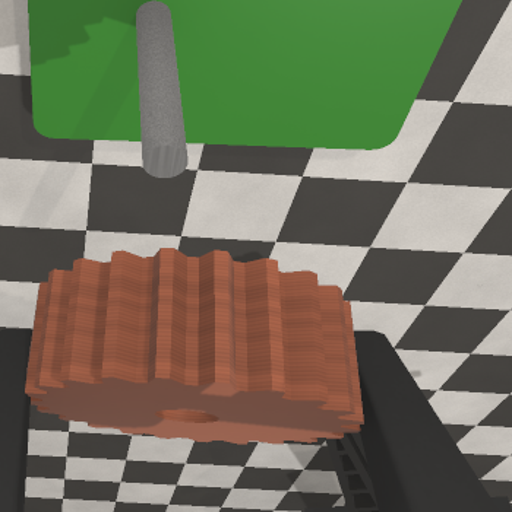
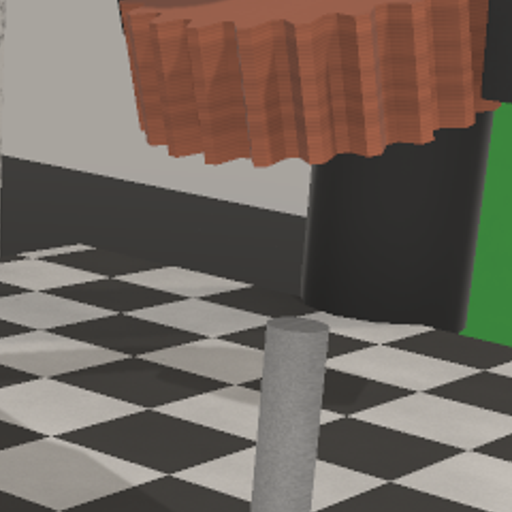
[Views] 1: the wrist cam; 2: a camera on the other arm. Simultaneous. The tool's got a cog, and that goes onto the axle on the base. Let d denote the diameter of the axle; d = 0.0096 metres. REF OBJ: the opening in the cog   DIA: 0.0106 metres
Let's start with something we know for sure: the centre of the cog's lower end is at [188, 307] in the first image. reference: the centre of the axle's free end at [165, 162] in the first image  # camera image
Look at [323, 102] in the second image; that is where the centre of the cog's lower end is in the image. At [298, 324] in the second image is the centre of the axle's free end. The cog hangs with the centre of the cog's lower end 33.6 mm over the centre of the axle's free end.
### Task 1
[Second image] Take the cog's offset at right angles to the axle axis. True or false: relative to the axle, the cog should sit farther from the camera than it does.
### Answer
True
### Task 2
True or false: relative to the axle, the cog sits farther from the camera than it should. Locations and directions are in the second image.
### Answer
False
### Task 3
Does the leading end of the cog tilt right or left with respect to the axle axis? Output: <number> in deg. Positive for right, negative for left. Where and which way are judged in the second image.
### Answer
11
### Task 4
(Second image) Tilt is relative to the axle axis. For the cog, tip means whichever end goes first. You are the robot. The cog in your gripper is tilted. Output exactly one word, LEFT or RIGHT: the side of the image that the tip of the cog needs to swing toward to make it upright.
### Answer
LEFT
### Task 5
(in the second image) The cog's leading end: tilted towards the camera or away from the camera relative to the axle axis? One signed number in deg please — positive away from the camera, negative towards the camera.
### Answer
11
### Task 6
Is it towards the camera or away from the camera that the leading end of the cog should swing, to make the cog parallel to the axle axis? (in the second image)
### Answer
towards
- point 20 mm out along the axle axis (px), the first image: [171, 237]
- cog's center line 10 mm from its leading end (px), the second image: [316, 32]
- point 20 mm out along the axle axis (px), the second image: [310, 193]
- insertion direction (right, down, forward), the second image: [-0.07, 0.93, 0.36]
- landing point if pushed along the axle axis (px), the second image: [302, 330]
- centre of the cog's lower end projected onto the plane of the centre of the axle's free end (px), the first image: [175, 171]
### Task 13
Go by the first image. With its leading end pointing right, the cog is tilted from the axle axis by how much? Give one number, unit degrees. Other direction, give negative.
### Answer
6
